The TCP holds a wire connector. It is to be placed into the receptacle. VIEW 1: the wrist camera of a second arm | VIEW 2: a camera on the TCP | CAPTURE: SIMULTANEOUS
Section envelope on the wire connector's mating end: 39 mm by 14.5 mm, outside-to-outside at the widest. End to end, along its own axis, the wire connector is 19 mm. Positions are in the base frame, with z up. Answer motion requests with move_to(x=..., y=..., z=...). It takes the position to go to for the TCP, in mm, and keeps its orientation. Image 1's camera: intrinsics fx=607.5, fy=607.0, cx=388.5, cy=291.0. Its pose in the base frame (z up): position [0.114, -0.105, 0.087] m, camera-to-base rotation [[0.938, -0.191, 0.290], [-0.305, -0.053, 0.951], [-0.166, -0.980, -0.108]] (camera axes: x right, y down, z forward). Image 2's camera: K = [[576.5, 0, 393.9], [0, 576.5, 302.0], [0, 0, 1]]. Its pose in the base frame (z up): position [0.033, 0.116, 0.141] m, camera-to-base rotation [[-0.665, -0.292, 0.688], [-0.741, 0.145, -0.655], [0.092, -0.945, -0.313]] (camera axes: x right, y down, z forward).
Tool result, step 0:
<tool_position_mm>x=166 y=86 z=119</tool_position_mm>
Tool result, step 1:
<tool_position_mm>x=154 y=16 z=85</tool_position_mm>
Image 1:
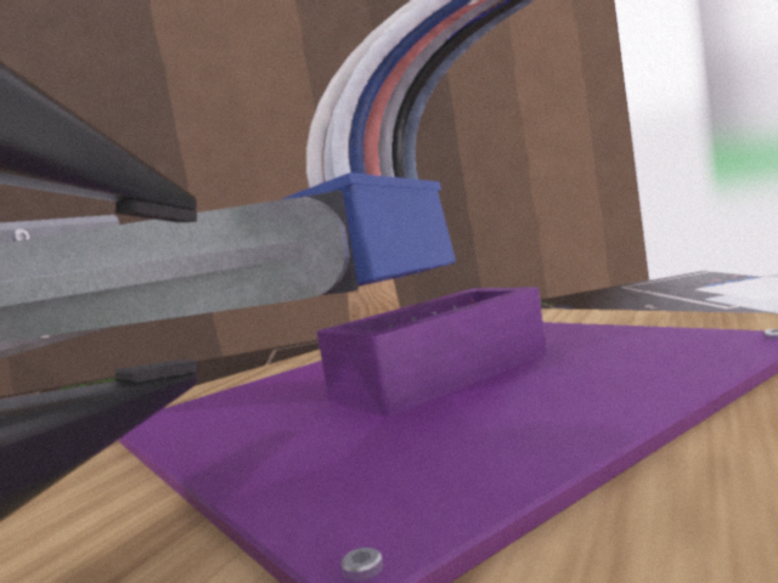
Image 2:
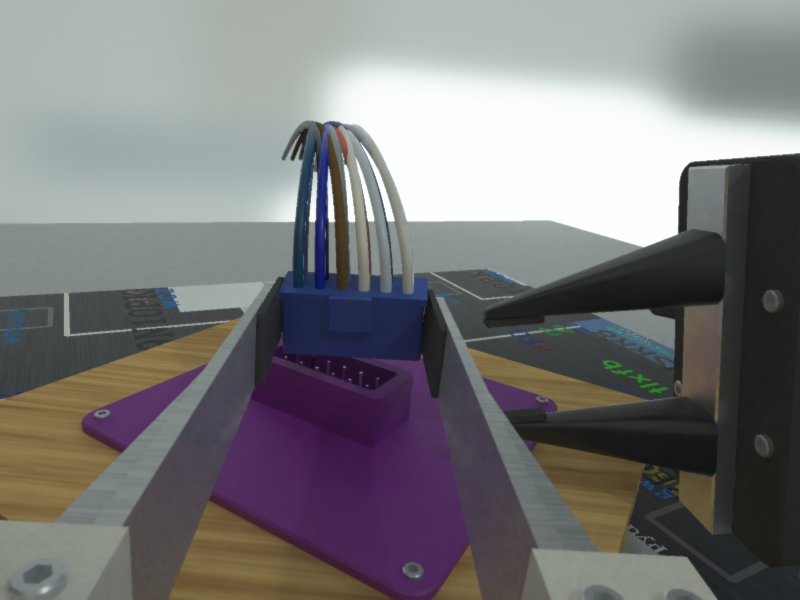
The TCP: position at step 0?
x=166 y=86 z=119
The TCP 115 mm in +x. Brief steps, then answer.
Now at x=154 y=16 z=85
Move by x=115 y=0 z=0
x: 154 + 115 = 269
y: 16 + 0 = 16
z: 85 + 0 = 85
=> move_to(x=269, y=16, z=85)
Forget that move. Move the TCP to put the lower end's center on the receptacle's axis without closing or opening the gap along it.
move_to(x=162, y=18, z=85)
